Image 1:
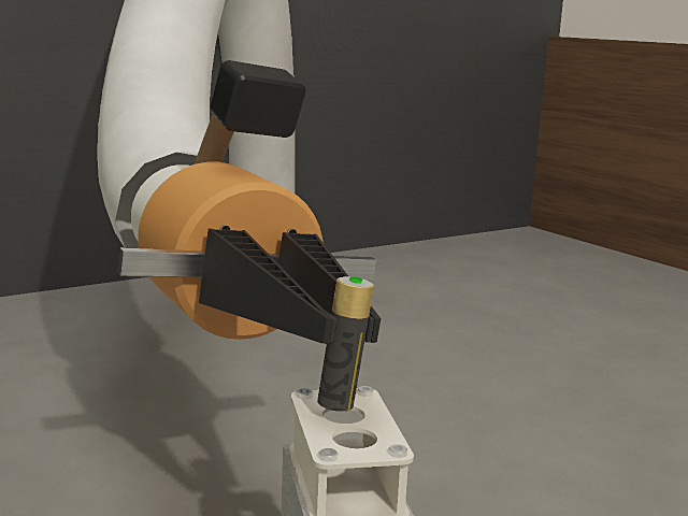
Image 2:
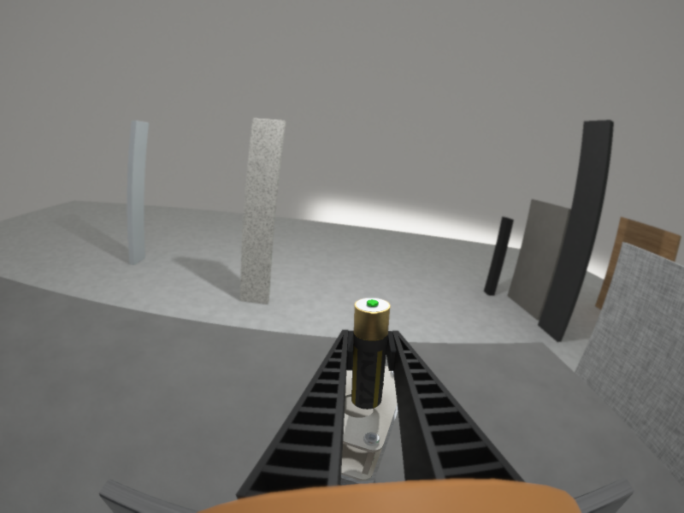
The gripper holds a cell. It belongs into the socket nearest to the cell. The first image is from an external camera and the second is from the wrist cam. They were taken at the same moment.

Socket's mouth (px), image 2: (356, 405)
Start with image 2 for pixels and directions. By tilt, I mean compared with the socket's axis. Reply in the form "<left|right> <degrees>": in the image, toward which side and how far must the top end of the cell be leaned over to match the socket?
right 7
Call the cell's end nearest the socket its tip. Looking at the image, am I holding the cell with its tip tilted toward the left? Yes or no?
No
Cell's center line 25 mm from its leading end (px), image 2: (369, 356)
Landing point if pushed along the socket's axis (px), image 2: (364, 406)
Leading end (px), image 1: (335, 404)
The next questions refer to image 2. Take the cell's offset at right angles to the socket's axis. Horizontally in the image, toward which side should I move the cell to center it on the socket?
The left.
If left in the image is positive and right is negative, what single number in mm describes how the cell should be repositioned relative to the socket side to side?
+4 mm
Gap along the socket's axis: 0.5 cm
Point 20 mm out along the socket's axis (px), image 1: (346, 366)
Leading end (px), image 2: (366, 399)
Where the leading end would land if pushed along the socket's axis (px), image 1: (334, 415)
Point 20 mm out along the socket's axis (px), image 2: (363, 373)
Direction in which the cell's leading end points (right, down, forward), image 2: [-0.01, 0.96, 0.27]
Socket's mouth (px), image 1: (343, 414)
